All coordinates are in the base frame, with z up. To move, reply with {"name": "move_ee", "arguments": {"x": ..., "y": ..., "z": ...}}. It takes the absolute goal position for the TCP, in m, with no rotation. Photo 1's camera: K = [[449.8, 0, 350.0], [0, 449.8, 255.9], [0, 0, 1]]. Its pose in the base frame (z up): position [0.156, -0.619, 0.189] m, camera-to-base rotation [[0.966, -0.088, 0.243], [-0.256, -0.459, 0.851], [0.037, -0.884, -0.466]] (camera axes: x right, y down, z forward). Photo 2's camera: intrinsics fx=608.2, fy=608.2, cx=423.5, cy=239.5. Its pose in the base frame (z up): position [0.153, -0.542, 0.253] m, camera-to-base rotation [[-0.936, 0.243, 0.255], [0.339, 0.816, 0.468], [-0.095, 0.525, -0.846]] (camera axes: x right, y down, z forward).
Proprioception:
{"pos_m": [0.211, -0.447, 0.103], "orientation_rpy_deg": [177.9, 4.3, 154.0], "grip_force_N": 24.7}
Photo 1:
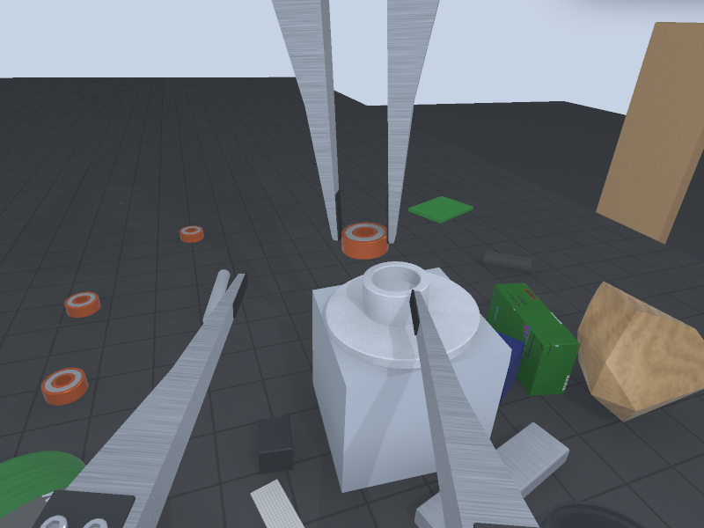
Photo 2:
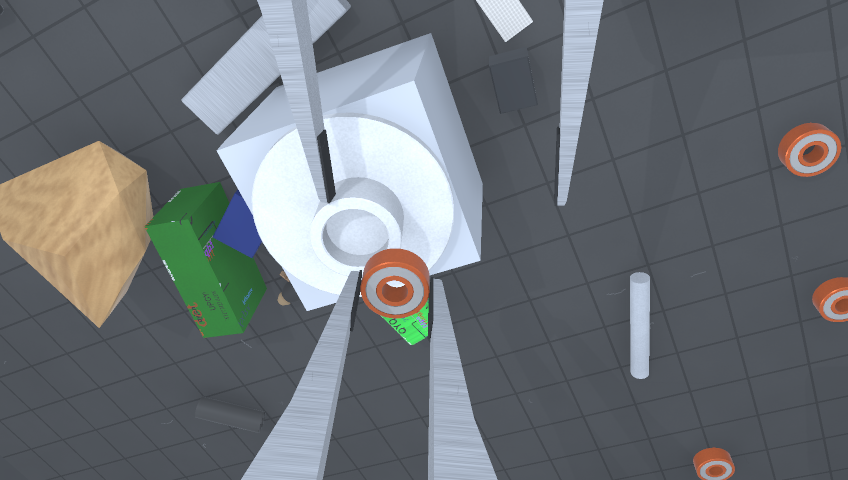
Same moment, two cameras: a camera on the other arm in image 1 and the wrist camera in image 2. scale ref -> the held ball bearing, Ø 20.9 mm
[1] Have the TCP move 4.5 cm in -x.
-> {"name": "move_ee", "arguments": {"x": 0.166, "y": -0.447, "z": 0.103}}
